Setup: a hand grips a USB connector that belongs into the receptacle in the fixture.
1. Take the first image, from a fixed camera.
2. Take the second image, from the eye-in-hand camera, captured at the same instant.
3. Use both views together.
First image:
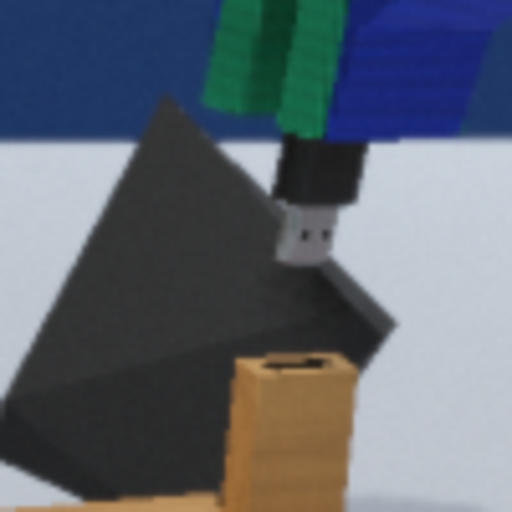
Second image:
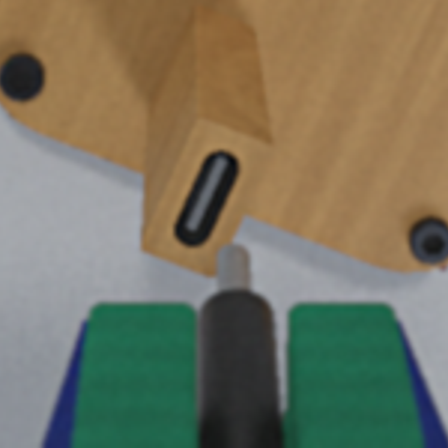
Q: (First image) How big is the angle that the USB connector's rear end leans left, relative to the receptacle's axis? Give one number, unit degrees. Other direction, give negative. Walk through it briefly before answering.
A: Leading end at (301, 260)
10 mm back along its center line: (318, 176)
If it were straight, that would be at (310, 176)
The difference has a component of 8.3 px right
At about 8.72 px/mm, that's 8.3 / 8.72 = 1.0 mm
Its rear end leans asin(1.0 / 10) = 6° that way, so its leading end points left
So: -6
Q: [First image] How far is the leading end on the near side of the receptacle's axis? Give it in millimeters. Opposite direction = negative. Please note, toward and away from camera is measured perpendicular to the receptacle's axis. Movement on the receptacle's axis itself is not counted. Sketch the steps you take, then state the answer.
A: The first image: leading end at (301, 260), receptacle at (297, 364)
The second image: leading end at (233, 289), receptacle at (206, 199)
Let g be the gap along the axis, d the offset away from the first image's camera, and s the offset to the right in the first image
s ≈ -0.7 mm
In the first image it looks 11.8 mm out along the axis: 0.96 g + 0.28 d = 11.8
In the second image it looks 1.7 mm across the axis (right is positive): 0.64 d - 0.77 s = 1.7
Solving: g = 11.8 mm, d = 1.8 mm
So: -1.8
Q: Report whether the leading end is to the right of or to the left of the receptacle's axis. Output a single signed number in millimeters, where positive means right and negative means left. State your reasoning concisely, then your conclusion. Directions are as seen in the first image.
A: Leading end at (301, 260), receptacle at (297, 364)
Gap along the axis ≈ 11.8 mm
Pushed straight in, it lands at (292, 359)
Its miss has a component of 6.1 px left
Scale that way ≈ 8.71 px/mm
Offset = 6.1 / 8.71 = 0.7 mm
So: -0.7
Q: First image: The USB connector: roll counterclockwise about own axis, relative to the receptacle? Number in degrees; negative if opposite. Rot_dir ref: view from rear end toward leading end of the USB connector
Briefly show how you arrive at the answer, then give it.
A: Across its leading end, its midline runs from (294, 258) to (309, 263)
Matched to the receptacle, that would run from (297, 258) to (306, 263)
So it's rolled about 23° counterclockwise
So: 23
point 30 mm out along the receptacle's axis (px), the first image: (323, 111)
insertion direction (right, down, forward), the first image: [-0.11, 0.99, 0.09]
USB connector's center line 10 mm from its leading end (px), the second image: (237, 391)
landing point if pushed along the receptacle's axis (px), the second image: (227, 208)
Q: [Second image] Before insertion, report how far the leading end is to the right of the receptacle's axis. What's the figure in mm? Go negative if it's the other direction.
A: 1.6
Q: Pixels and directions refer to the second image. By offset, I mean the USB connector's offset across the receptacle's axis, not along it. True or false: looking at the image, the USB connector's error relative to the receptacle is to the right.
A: True
